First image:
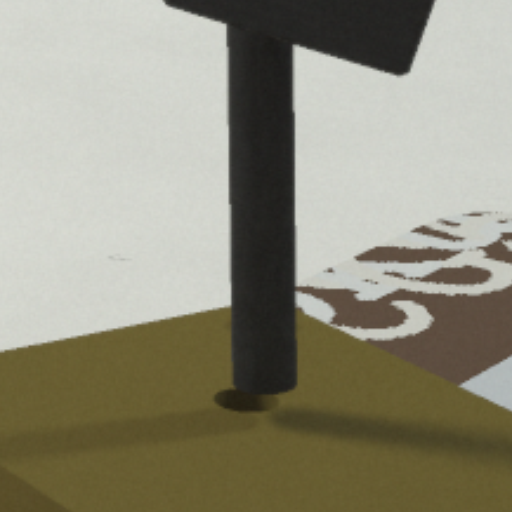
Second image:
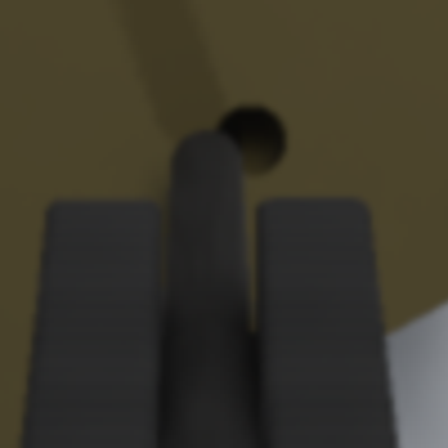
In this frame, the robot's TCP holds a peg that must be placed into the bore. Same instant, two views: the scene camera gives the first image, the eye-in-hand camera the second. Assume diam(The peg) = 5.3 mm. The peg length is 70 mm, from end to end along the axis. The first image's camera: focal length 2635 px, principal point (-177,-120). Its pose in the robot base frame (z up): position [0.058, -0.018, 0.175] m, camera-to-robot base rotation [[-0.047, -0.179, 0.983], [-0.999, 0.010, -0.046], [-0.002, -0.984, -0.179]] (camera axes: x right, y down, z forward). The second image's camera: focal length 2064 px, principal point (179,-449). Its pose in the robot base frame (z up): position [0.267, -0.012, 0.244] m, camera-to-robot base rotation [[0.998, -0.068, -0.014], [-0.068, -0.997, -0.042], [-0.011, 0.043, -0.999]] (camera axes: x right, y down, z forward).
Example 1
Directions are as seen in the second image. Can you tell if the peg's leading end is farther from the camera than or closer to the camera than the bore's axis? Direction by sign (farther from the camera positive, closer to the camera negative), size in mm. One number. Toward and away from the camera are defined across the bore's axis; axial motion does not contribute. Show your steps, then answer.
The second image: tip at (206,166), bore at (250,140)
The first image: tip at (264,383), bore at (246,400)
Let g be the gap along the axis, d the offset away from the second image's camera, and s the offset to the right in the second image
s ≈ -3.3 mm
In the second image it looks 1.6 mm out along the axis: 0.32 g + 0.95 d + 0.03 s = 1.6
In the first image it looks 1.5 mm out along the axis: 0.93 g + 0.07 d + 0.36 s = 1.5
Solving: g = 2.8 mm, d = 0.8 mm
Answer: 0.8
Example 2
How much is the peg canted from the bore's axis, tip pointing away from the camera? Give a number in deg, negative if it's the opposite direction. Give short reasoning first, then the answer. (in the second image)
Tip at (206,166)
30 mm back along its center line: (208,319)
If it were straight, that would be at (207,339)
The difference has a component of 20.0 px closer to the camera
At about 16.7 px/mm, that's 20.0 / 16.7 = 1.2 mm
Its back end leans asin(1.2 / 30) = 2° that way, so its tip points farther from the camera
Answer: 2
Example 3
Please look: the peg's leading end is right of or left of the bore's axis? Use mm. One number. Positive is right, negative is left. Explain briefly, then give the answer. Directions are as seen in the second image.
Tip at (206,166), bore at (250,140)
Gap along the axis ≈ 2.8 mm
Pushed straight in, it lands at (206,153)
Its miss has a component of 44.6 px left
Scale that way ≈ 13.38 px/mm
Offset = 44.6 / 13.38 = 3.3 mm
Answer: -3.3
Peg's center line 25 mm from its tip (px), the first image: (260,92)
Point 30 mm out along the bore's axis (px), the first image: (256,56)
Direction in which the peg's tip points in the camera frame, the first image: [0.04, 0.98, 0.18]
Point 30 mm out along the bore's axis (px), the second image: (262,304)
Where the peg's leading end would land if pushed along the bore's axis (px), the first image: (263,414)
